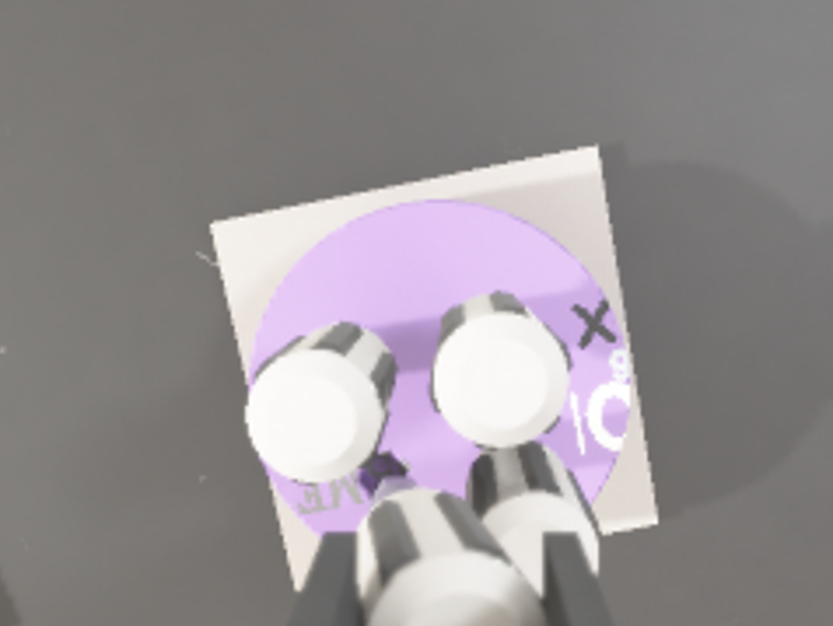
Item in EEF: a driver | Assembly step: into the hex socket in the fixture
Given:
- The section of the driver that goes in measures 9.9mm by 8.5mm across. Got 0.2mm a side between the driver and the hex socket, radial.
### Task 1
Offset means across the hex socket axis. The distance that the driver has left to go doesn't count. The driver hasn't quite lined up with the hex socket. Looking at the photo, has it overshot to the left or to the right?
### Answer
It has overshot to the right.

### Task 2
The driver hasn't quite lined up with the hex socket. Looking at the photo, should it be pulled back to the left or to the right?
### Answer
It should be pulled back to the left.

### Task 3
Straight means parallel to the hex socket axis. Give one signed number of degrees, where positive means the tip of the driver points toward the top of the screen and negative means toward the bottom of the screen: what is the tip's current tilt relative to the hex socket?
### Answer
-4

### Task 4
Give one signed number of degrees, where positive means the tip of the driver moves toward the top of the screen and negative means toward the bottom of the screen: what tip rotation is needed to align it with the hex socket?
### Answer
4

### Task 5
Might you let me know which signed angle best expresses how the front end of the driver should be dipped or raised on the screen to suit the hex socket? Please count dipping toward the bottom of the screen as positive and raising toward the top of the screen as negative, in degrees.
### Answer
-4°

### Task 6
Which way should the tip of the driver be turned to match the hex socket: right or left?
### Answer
Right

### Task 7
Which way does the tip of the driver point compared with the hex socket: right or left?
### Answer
Left

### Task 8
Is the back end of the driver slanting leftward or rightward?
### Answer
It slants rightward.

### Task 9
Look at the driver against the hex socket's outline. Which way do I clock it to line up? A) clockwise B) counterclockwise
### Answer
B

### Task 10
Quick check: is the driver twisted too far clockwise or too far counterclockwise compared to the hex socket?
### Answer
clockwise

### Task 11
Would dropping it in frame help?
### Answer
Yes
